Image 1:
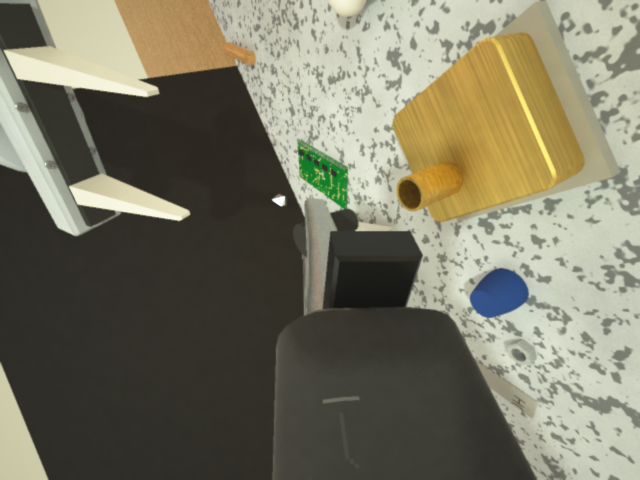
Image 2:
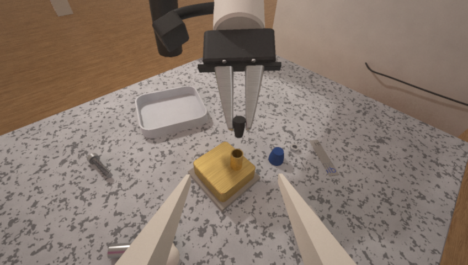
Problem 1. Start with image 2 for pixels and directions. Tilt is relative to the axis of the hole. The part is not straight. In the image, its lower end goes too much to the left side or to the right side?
right
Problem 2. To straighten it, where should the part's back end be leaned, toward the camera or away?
It should be leaned toward the camera.
